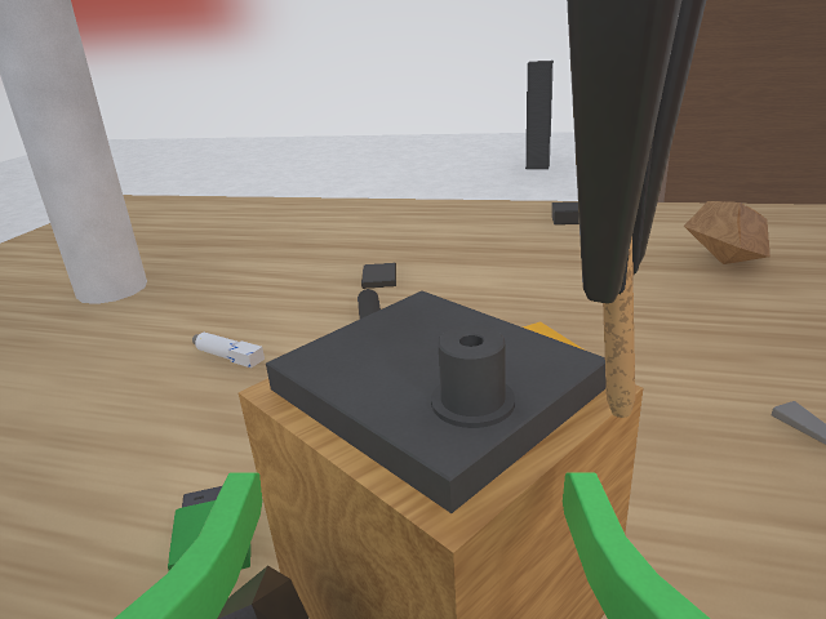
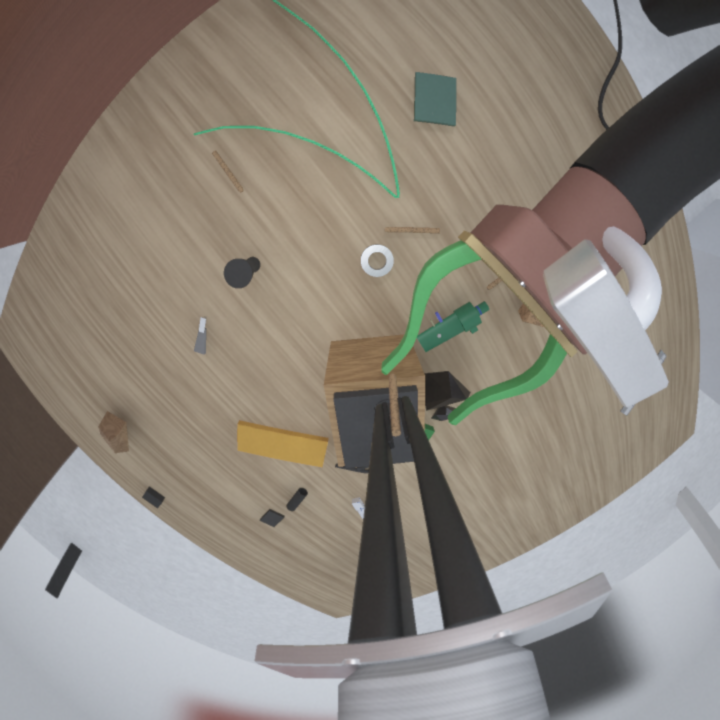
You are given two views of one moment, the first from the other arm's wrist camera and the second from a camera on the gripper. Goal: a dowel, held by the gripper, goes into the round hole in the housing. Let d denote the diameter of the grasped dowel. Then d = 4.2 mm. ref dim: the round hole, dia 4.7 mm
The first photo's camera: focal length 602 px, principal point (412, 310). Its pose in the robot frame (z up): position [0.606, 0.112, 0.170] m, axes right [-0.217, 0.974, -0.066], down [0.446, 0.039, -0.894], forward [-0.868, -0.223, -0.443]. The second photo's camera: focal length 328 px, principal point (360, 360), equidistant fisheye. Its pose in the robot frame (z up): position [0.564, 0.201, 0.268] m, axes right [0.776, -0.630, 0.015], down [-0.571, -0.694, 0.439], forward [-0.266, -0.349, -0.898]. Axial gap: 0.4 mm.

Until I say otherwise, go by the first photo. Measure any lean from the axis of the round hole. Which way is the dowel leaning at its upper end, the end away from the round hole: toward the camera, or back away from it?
Back away from it

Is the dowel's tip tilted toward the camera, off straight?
Yes.

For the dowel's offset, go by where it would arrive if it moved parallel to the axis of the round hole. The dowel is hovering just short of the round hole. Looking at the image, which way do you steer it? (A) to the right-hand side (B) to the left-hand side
B

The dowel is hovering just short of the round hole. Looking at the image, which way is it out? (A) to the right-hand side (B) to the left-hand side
A

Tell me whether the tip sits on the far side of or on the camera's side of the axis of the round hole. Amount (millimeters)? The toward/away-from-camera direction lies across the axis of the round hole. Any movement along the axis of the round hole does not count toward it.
22 mm to the camera's side

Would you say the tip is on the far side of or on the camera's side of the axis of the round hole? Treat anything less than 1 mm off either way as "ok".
camera's side

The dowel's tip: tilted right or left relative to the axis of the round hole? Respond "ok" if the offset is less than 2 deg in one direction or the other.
right

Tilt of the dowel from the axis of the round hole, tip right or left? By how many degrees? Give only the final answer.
5 deg right
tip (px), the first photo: (621, 413)
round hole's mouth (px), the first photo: (471, 339)
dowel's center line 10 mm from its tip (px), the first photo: (619, 353)
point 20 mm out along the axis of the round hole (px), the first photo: (468, 242)
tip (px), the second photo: (392, 375)
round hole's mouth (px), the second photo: (389, 424)
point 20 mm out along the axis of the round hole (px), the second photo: (392, 446)
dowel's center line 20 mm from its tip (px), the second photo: (394, 400)
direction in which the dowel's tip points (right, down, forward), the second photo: [0.04, -0.58, 0.81]
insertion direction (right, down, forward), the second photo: [-0.01, -0.44, 0.90]
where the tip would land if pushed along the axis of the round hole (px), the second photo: (392, 375)
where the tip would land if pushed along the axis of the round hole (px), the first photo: (621, 415)
